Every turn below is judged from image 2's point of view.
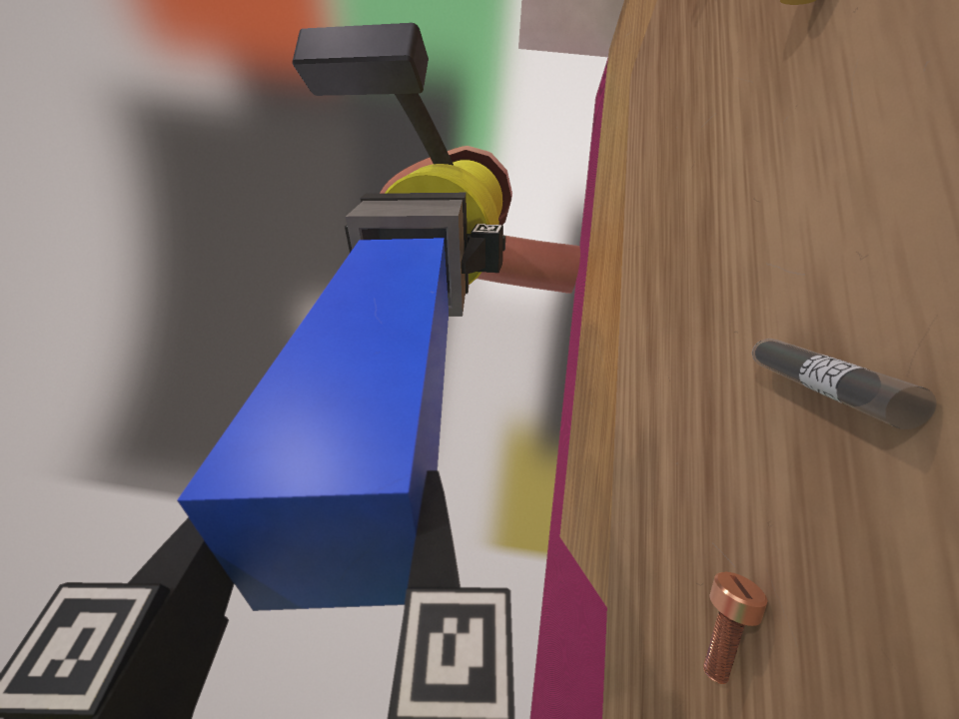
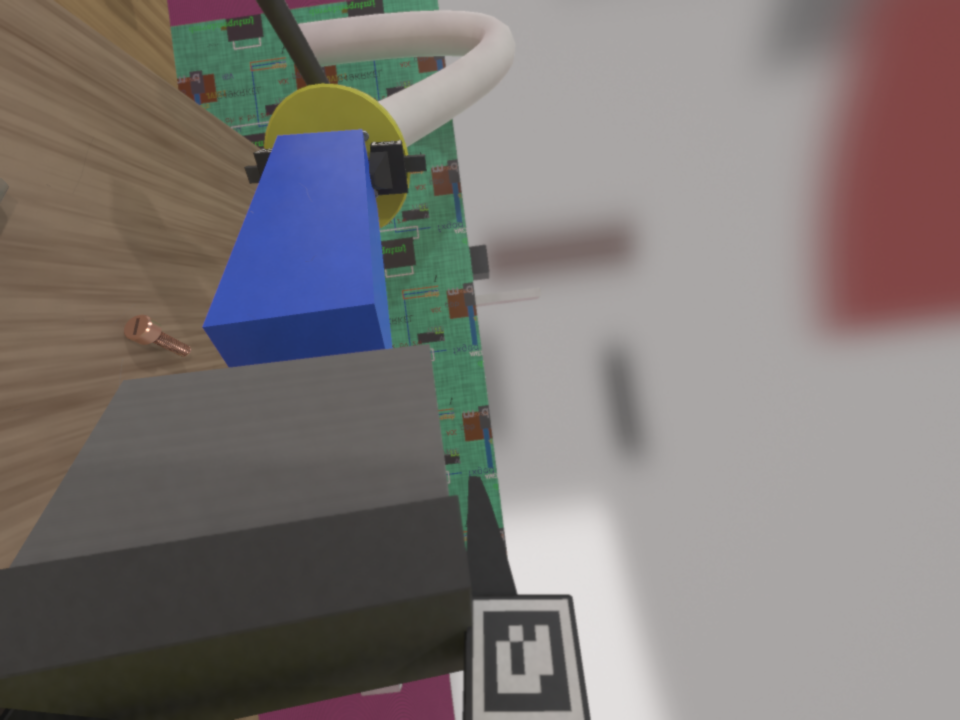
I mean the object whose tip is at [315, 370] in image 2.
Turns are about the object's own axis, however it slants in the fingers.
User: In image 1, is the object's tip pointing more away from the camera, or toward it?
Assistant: Away
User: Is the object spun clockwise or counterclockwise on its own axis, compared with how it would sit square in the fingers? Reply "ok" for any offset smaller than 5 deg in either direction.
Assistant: ok
